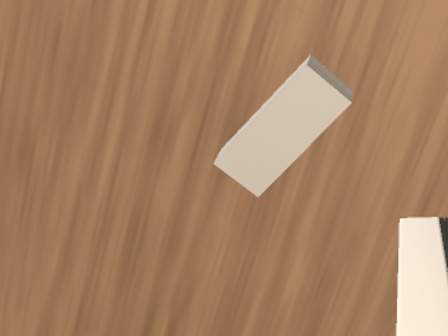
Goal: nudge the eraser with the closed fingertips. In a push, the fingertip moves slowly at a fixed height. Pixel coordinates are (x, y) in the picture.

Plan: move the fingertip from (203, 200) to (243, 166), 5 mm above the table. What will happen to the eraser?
It slides along with almost no turn.
